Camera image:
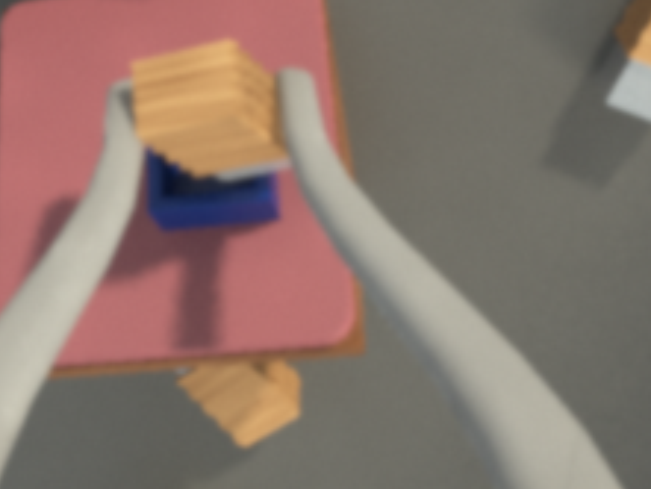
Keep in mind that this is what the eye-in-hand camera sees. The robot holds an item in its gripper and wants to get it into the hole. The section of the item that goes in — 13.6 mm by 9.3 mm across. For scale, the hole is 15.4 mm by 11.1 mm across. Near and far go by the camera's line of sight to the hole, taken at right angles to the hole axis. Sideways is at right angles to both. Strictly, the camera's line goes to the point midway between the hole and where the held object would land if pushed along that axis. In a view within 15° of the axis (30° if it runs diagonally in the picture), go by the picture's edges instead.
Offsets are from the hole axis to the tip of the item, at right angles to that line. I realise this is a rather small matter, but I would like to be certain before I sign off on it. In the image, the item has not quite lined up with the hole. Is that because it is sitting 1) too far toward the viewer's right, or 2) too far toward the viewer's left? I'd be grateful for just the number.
1

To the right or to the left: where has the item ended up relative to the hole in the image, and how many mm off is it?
To the right, 9.0 mm

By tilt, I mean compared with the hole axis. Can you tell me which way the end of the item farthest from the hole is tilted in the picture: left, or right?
Left

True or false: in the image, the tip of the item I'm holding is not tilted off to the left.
True
